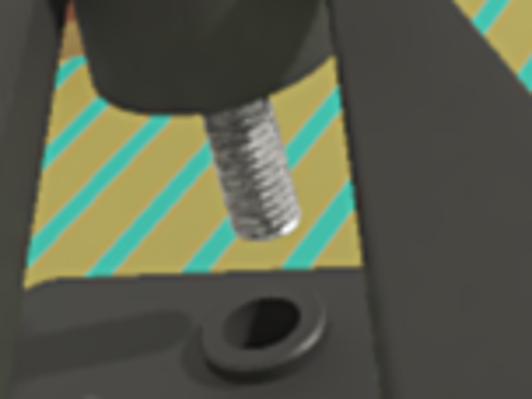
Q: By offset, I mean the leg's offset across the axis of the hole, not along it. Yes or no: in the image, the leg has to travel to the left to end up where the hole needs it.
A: Yes
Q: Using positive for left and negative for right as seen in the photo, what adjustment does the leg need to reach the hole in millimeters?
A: +4 mm
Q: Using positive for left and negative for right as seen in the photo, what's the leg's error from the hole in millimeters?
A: -4 mm
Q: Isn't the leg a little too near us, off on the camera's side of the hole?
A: No
